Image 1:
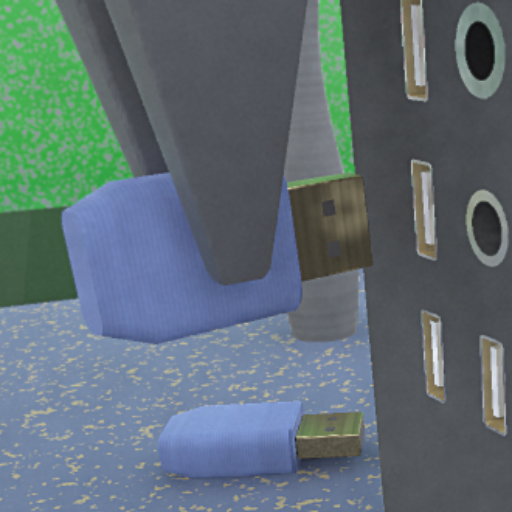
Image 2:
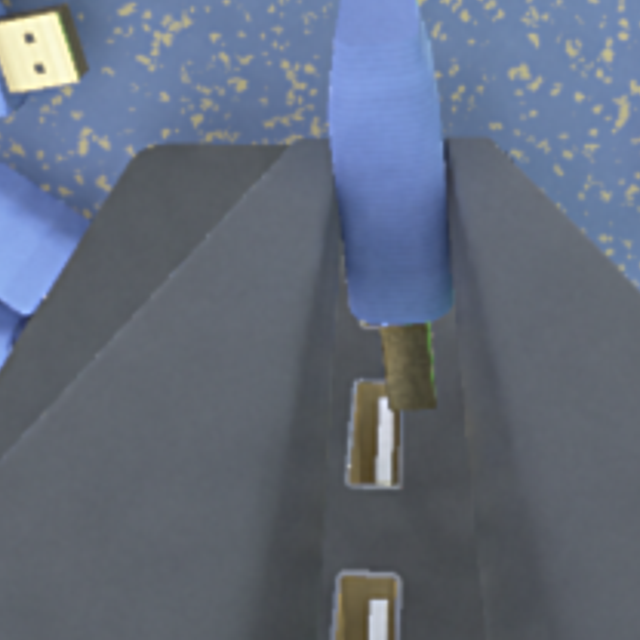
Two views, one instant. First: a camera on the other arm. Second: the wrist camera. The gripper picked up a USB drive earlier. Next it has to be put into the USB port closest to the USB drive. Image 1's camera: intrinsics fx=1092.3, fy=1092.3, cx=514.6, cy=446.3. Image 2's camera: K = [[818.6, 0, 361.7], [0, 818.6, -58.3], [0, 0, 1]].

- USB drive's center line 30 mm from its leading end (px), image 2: [384, 86]
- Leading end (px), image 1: [360, 219]
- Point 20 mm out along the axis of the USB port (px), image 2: [371, 262]
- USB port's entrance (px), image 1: [424, 210]
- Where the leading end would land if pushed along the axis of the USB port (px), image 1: [411, 211]

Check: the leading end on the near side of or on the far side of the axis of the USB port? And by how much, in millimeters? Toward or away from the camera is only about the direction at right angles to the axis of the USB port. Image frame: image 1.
Far side, 3.7 mm

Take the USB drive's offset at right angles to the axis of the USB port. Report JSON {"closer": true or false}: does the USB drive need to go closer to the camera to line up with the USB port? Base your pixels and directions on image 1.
{"closer": true}
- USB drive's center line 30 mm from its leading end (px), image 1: [141, 262]
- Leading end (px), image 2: [411, 363]

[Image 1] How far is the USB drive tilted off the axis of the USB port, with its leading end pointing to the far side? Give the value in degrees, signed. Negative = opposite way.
4
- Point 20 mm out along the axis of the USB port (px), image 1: [285, 232]
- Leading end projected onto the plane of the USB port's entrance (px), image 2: [411, 426]
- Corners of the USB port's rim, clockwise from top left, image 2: [357, 382], [400, 383], [398, 486], [348, 484]

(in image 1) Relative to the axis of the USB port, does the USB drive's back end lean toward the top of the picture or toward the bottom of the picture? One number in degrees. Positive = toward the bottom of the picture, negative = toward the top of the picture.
2
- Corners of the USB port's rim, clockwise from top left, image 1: [412, 161], [430, 166], [436, 258], [418, 252]

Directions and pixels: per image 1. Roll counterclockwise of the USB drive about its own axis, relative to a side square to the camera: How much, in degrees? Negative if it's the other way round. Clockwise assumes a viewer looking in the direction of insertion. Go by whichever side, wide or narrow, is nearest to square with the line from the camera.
-12
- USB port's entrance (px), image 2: [376, 430]
